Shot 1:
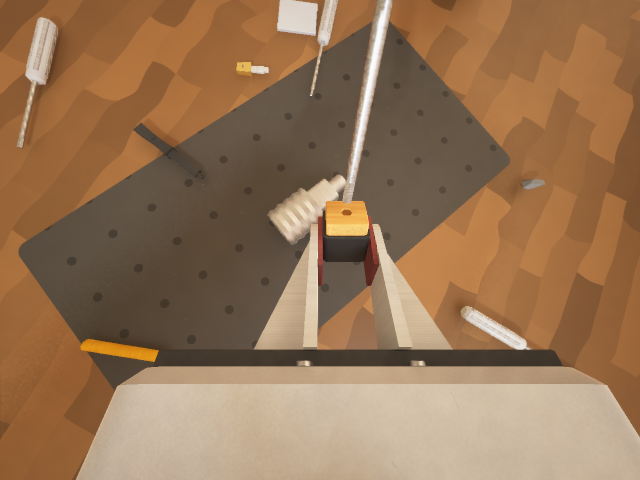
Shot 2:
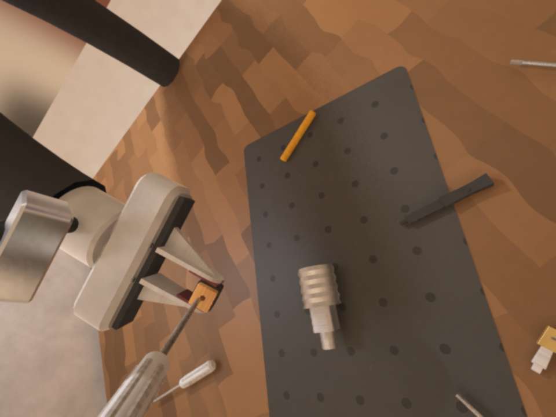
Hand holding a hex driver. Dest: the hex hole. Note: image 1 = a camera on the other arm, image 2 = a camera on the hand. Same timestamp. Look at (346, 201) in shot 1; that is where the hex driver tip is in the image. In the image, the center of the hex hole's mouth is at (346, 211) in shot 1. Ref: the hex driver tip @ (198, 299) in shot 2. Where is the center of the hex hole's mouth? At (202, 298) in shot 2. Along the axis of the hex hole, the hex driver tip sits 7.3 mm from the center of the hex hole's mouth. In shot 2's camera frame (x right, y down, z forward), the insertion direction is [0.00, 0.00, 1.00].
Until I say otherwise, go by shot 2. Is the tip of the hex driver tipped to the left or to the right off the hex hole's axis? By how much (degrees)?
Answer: 0°
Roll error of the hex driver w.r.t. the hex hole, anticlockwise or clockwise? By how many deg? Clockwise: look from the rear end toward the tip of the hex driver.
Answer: Hard to tell from this view: somewhere between 12° anticlockwise and 44° anticlockwise. A closer look or another angle would help.
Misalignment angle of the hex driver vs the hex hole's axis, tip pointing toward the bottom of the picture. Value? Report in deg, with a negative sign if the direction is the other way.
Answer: -6
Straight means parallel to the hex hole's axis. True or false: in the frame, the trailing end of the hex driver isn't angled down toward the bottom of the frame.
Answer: False
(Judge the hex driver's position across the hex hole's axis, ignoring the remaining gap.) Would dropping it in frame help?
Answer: Yes
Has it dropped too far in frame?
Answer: No
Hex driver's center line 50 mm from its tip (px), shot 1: (374, 54)
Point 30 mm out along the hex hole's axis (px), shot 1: (353, 148)
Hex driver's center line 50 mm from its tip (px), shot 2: (176, 332)
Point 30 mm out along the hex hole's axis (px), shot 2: (191, 311)
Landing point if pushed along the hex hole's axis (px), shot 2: (200, 296)
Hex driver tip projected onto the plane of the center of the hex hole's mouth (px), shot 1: (345, 214)
